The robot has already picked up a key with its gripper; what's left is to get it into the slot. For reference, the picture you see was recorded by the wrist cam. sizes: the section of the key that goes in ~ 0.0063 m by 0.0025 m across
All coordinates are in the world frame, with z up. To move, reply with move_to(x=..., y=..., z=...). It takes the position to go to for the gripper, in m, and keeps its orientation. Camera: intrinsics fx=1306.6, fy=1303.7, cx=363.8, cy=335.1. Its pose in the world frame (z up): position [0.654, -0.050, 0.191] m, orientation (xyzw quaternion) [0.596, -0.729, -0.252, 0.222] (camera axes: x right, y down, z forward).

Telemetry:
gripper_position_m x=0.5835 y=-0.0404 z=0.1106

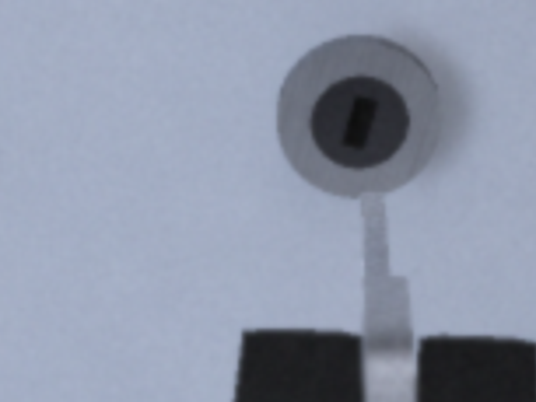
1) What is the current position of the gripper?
x=0.5835 y=-0.0404 z=0.1106
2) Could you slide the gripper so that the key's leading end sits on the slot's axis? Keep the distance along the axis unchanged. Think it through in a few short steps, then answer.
Now at x=0.5835 y=-0.0404 z=0.1106
Move by x=0.0000 y=-0.0001 z=0.0000
x: 0.5835 + 0.0000 = 0.5835
y: -0.0404 - 0.0001 = -0.0405
z: 0.1106 + 0.0000 = 0.1106
=> move_to(x=0.5835, y=-0.0405, z=0.1106)
